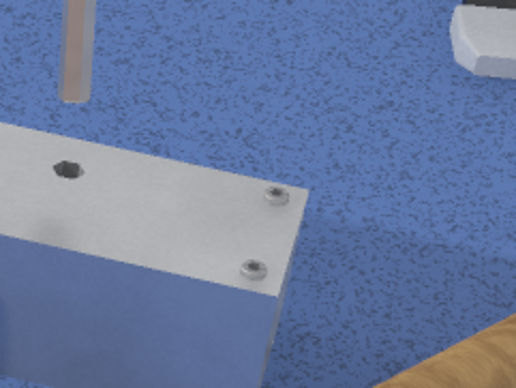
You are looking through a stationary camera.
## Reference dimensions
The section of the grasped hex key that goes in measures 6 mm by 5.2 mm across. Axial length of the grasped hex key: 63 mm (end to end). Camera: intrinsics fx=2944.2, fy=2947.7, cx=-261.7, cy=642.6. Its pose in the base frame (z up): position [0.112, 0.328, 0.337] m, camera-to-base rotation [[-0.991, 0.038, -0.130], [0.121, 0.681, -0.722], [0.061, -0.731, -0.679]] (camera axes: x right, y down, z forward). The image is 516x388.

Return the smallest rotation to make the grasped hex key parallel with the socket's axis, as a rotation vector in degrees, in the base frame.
[-21, 0, 0]
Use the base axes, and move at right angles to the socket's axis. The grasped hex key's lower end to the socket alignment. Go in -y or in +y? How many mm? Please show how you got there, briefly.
Move right ≈ 1.1 mm, along [-0.96, 0.29, 0.00]
Move away from the camera ≈ 0.8 mm, along [-0.29, -0.96, 0.00]
y: 1.1 × 0.29 + 0.8 × -0.96 = -0.4 mm
So: 0.4 mm -y
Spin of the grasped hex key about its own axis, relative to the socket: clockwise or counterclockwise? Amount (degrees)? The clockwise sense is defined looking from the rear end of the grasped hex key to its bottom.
Hard to tell from this view: probably between 12° clockwise and 16° counterclockwise. I'd look again from closer, or from another side.
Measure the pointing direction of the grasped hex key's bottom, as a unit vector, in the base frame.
[0.00, 0.36, -0.93]
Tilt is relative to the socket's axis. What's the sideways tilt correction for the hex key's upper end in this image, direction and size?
Right, 6°
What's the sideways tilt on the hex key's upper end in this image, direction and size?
Left, 6°
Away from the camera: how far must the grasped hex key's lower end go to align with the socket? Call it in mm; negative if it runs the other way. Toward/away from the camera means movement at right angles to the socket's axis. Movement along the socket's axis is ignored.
0.8
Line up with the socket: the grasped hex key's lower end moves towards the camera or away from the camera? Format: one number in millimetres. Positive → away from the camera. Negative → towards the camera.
0.8
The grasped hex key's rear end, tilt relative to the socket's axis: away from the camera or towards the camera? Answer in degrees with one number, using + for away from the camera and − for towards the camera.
20
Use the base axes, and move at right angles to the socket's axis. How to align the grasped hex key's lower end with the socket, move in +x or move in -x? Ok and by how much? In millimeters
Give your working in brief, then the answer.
Move right ≈ 1.1 mm, along [-0.96, 0.29, 0.00]
Move away from the camera ≈ 0.8 mm, along [-0.29, -0.96, 0.00]
x: 1.1 × -0.96 + 0.8 × -0.29 = -1.3 mm
So: 1.3 mm -x
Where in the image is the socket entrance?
x=68, y=169
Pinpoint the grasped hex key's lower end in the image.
x=73, y=100
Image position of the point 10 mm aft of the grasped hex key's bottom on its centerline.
x=76, y=46
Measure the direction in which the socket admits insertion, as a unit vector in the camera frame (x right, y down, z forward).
[-0.06, 0.73, 0.68]
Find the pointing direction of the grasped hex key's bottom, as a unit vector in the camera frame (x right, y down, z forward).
[-0.02, 0.93, 0.38]
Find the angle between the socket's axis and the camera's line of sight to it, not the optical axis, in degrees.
57
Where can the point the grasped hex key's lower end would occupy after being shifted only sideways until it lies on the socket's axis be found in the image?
x=80, y=99
